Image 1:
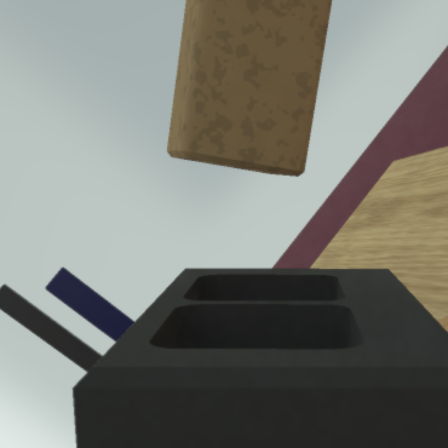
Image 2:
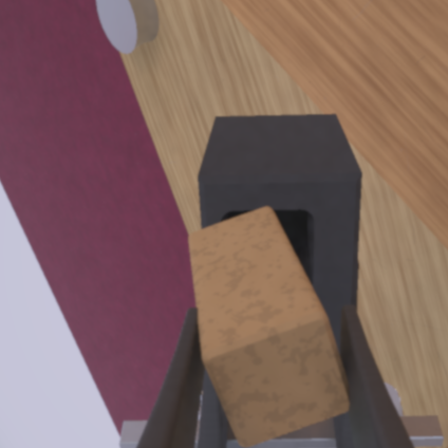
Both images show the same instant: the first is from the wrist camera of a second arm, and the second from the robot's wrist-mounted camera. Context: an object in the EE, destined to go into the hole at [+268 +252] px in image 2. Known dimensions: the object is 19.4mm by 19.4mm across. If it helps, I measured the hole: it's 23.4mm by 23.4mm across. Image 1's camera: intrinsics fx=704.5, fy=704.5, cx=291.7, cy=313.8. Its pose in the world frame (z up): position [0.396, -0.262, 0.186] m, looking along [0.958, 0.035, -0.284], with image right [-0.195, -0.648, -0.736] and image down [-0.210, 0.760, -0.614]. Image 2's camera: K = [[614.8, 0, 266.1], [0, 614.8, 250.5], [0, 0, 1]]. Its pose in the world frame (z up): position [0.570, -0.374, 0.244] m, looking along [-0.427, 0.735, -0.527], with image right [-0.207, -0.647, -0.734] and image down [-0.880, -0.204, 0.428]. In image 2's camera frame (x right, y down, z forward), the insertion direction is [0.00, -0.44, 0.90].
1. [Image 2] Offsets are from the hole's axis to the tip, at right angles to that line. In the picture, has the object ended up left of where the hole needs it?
Yes
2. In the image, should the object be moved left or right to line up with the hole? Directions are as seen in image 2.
Right
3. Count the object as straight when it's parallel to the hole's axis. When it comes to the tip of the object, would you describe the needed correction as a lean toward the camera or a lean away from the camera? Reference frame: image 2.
Toward
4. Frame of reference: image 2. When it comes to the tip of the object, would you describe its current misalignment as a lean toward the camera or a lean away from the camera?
Away
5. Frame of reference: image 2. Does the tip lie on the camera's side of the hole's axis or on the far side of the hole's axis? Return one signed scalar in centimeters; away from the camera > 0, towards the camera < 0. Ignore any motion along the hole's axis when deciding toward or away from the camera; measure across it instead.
-0.77
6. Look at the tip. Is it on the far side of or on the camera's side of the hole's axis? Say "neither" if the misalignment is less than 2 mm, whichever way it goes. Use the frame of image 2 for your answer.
Camera's side
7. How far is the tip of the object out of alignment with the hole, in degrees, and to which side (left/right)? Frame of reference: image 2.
9 degrees, left
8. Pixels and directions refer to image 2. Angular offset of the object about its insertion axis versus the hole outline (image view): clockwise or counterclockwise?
counterclockwise
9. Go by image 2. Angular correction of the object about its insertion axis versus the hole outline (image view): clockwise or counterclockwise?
clockwise
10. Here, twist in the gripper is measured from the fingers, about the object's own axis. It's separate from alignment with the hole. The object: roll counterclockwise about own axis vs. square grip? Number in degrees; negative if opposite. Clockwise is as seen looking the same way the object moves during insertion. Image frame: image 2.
16
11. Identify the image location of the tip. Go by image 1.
(231, 166)
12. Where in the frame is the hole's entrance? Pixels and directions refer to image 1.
(266, 286)
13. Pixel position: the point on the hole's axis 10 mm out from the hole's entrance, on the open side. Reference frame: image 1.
(265, 222)
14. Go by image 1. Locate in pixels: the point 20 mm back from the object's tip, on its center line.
(250, 37)
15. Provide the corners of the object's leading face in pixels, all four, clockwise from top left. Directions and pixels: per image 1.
(170, 157), (185, 157), (299, 176), (270, 174)
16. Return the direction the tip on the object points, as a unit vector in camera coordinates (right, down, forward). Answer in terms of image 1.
[-0.16, 0.97, 0.17]
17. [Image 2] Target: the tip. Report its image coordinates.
(242, 256)
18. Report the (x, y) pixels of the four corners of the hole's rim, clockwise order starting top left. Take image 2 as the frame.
(219, 211), (314, 209), (313, 291), (224, 293)
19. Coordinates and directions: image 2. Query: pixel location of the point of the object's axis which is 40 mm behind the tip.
(272, 353)
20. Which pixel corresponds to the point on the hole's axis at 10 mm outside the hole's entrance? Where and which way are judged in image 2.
(268, 270)
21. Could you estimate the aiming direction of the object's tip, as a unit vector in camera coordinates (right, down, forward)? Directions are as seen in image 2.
[-0.16, -0.39, 0.91]
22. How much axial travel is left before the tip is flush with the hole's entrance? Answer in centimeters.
1.82 cm
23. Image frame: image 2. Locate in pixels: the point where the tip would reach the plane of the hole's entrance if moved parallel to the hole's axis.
(244, 224)
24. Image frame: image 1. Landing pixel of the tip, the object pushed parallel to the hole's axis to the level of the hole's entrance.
(233, 277)
